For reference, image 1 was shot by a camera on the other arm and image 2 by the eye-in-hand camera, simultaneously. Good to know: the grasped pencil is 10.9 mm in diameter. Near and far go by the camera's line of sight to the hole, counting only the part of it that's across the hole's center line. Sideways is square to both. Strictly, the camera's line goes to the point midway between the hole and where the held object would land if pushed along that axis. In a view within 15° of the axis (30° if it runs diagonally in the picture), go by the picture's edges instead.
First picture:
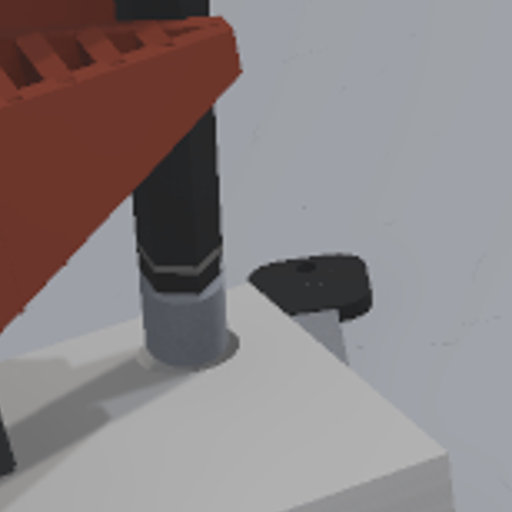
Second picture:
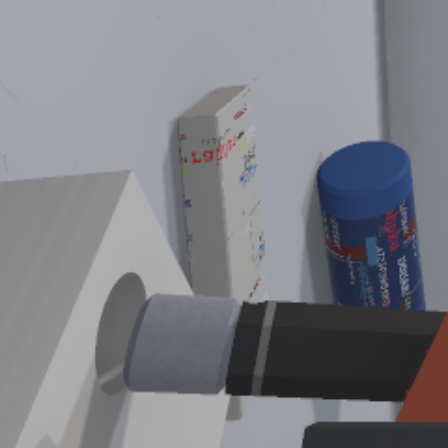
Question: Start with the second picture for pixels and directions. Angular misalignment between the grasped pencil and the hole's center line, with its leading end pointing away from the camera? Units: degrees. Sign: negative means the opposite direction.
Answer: -14
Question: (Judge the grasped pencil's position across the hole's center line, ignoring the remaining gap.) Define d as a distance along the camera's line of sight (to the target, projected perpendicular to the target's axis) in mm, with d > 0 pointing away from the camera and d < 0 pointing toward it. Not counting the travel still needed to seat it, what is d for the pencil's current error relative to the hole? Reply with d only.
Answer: 0.9
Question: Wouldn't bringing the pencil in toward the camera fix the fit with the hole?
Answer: Yes
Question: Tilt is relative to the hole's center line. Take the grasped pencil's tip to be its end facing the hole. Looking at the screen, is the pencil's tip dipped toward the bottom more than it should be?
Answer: No
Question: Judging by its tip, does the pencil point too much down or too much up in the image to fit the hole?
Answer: up
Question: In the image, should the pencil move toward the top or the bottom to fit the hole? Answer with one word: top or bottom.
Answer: top
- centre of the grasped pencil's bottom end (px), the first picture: (186, 344)
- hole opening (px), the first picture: (188, 349)
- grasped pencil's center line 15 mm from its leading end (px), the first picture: (180, 254)
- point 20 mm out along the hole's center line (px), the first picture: (162, 206)
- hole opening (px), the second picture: (123, 331)
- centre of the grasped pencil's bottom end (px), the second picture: (135, 340)
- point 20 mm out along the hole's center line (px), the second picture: (277, 316)
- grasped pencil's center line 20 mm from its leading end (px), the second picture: (291, 348)
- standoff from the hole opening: 1.4 mm
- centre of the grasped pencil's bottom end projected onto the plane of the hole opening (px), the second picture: (124, 341)
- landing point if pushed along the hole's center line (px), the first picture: (188, 354)
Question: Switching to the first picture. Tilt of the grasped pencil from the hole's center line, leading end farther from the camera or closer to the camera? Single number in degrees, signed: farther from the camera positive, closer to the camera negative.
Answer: 16
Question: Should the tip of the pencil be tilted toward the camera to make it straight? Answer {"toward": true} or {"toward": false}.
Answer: {"toward": true}
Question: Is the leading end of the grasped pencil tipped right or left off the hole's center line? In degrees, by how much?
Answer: 5 deg left
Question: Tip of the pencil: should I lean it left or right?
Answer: Right.
